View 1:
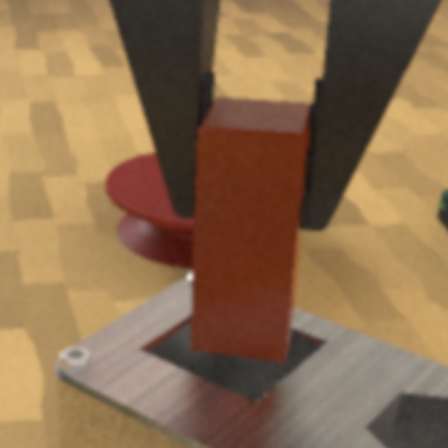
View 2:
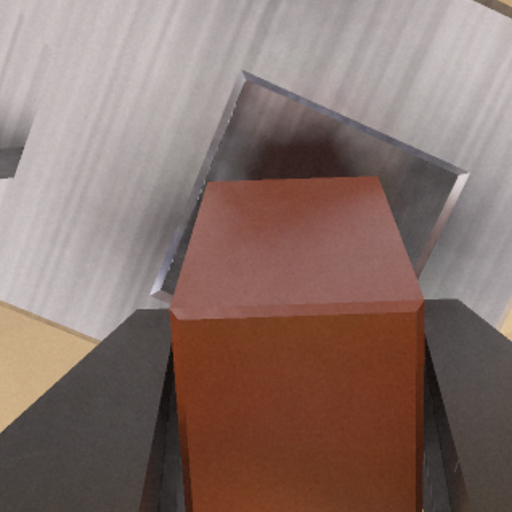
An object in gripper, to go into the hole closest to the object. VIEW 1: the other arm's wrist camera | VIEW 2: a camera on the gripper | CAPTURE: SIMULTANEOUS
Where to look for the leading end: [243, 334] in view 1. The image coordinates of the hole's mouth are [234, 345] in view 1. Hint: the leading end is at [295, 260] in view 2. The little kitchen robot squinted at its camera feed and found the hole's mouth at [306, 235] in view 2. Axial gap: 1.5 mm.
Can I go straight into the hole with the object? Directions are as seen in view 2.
No. Twist the object 25 degrees clockwise, as seen from its tail end. Then push it straight in.
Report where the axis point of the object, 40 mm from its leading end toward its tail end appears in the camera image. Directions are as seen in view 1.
[255, 148]
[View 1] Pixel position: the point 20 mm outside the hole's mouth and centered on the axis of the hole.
[242, 258]
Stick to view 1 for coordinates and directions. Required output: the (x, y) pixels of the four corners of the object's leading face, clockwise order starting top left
[208, 308], [290, 318], [281, 362], [193, 350]
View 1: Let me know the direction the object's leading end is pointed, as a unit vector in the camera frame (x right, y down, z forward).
[0.01, 0.89, 0.46]
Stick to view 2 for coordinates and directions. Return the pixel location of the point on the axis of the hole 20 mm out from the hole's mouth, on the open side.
[306, 284]
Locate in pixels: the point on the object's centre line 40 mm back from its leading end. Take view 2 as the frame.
[300, 392]
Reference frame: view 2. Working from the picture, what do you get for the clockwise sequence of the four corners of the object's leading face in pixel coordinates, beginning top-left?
[214, 186], [371, 181], [372, 330], [223, 335]
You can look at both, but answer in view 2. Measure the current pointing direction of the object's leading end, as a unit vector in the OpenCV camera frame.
[-0.02, -0.37, 0.93]
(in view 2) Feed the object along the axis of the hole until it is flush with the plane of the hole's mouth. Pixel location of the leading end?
[295, 256]
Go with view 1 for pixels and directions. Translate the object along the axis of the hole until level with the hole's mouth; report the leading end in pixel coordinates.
[242, 340]
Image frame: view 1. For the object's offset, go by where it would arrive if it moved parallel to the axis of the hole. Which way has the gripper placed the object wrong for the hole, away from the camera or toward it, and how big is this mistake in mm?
Away from the camera, 2 mm.
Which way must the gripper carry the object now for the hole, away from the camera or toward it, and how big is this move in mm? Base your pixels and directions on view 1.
Toward the camera, 2 mm.
